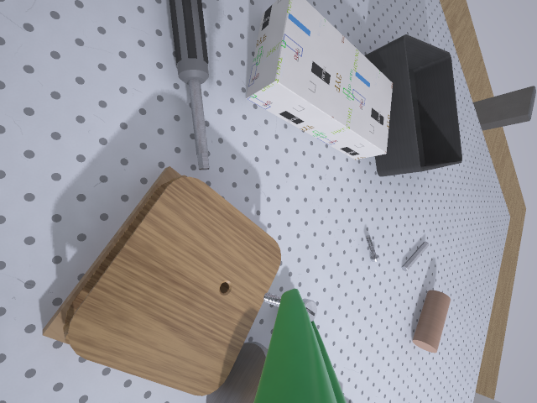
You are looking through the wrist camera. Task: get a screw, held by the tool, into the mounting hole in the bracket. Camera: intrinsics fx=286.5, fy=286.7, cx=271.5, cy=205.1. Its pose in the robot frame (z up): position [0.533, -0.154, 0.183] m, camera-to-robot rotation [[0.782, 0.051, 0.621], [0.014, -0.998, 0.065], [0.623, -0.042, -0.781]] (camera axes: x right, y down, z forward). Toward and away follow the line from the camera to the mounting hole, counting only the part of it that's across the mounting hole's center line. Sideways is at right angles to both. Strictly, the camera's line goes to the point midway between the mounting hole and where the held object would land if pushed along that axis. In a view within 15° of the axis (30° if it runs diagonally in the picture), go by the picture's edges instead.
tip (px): (267, 297)
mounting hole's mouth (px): (225, 288)
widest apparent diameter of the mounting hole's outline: 11 px
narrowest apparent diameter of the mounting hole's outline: 9 px
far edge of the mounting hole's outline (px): (229, 289)
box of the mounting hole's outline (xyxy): [220, 282, 230, 293]
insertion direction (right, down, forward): [-0.62, 0.04, 0.78]
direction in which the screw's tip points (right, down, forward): [-0.62, 0.05, 0.78]
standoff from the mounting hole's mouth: 38 mm
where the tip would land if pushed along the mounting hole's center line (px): (229, 284)
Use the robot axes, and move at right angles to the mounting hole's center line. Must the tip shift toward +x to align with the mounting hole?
no
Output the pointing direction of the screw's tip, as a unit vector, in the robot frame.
[0.00, 0.00, -1.00]
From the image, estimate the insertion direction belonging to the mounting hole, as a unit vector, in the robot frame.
[0.00, 0.00, -1.00]
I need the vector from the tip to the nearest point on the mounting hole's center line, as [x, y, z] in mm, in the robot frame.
[-2.7, -1.8, 0.0]
